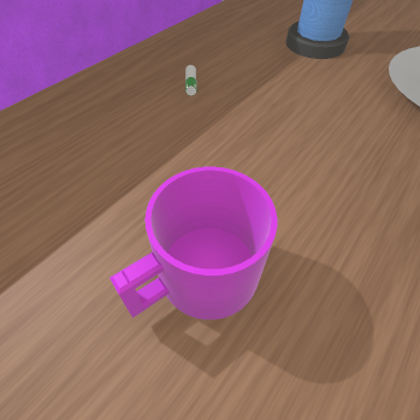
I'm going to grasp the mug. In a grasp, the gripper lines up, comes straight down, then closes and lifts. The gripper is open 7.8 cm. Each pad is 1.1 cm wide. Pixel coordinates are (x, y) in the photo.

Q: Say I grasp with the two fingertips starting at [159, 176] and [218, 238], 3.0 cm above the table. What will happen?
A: It's held firmly, and lifts cleanly.
